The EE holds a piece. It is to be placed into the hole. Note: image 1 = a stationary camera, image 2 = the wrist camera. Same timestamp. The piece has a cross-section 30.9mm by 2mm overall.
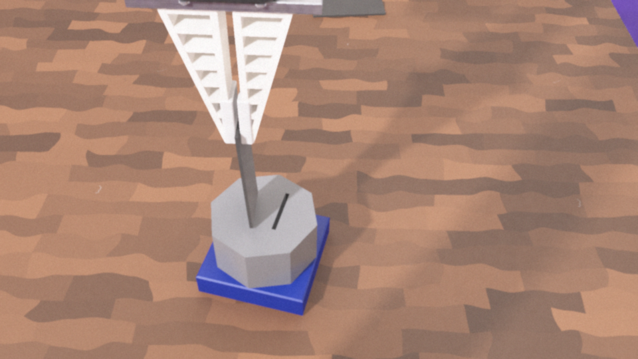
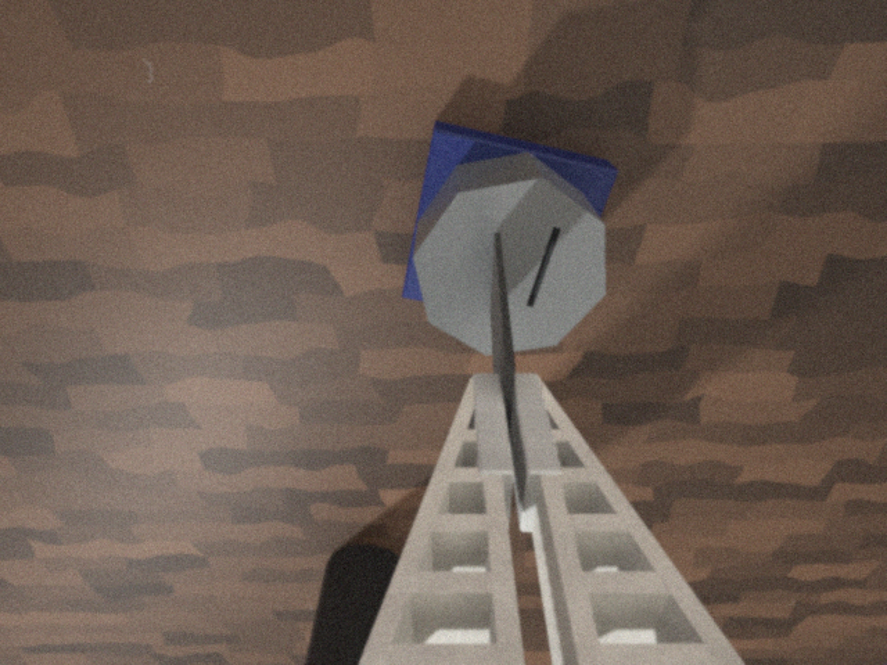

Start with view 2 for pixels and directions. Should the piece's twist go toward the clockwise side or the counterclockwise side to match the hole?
clockwise

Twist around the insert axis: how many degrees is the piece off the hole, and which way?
12°, counterclockwise

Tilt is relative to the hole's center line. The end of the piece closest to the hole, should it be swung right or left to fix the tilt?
It should be swung left.

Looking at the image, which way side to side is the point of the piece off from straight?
Right

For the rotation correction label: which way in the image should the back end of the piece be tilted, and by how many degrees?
Right, 2°

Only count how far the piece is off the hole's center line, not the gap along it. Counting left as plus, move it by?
-16.7 mm

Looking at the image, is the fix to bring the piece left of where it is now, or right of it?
The fix is to bring it right.

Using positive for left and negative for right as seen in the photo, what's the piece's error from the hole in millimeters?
+16.7 mm
